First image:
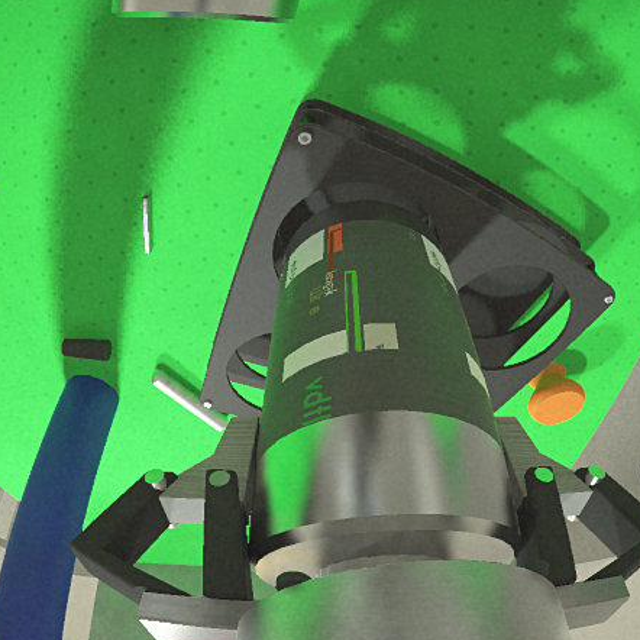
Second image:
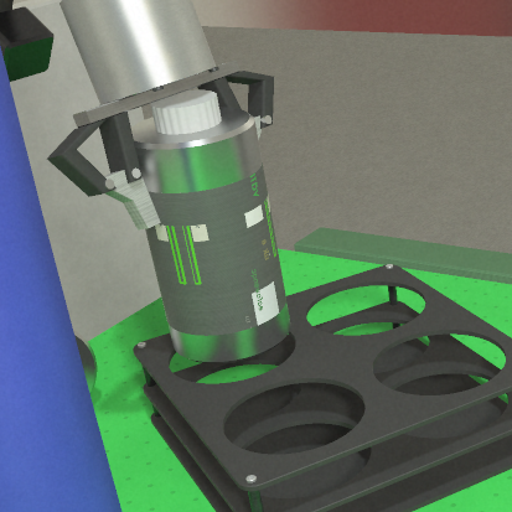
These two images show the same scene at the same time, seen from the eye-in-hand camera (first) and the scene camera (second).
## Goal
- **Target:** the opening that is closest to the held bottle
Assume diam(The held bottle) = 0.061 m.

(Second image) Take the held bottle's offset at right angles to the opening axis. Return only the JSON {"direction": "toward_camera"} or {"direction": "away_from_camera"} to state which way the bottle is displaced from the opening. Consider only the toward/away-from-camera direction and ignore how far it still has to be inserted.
{"direction": "away_from_camera"}
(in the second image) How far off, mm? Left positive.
-1.7 mm
